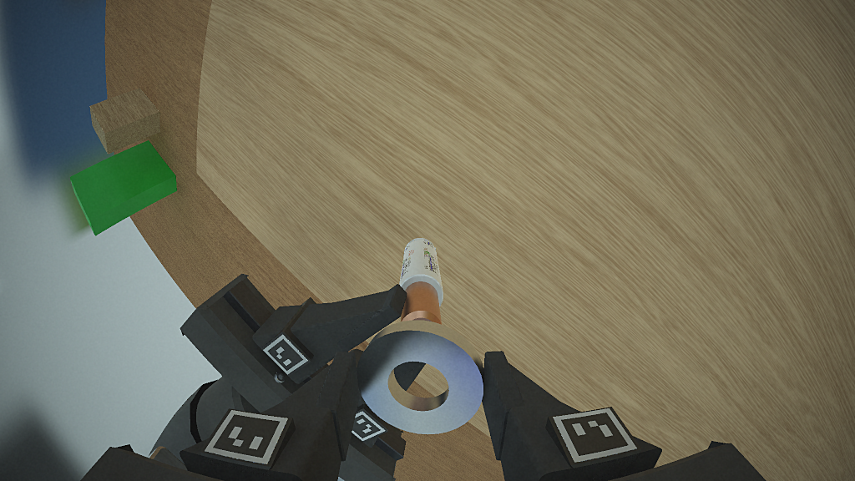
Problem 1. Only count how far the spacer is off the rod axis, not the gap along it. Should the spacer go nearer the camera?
Yes
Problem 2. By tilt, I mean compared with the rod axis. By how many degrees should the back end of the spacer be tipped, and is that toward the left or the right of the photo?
12°, toward the right.
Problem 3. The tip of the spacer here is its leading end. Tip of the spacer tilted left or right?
Right
